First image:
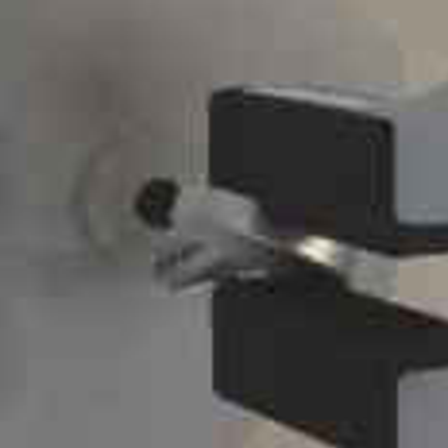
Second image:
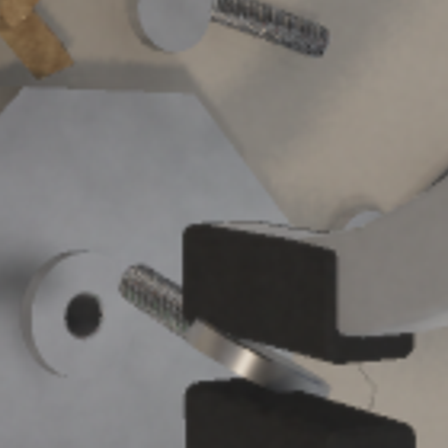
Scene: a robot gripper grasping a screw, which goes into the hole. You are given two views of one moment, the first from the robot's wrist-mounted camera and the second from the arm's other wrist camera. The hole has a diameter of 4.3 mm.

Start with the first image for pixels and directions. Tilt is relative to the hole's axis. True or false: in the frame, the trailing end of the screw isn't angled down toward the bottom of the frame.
True
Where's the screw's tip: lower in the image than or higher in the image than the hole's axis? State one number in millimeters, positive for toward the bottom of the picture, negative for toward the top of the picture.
4.0
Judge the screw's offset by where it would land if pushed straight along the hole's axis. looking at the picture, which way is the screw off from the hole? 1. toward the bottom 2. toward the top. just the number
1
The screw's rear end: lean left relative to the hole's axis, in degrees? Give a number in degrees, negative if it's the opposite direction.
-5
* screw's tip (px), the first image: [176, 267]
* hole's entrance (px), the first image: [161, 205]
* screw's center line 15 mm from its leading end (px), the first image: [235, 250]
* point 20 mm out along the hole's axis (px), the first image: [215, 239]
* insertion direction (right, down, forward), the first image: [-0.27, -0.10, 0.96]
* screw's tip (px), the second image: [135, 282]
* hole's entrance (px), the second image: [85, 315]
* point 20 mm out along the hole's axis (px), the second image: [209, 337]
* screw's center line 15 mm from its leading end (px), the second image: [217, 335]
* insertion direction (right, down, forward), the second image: [-0.64, -0.07, 0.77]
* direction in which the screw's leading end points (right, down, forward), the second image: [-0.55, -0.31, 0.78]
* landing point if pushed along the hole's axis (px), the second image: [88, 275]
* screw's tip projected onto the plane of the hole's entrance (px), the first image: [156, 252]
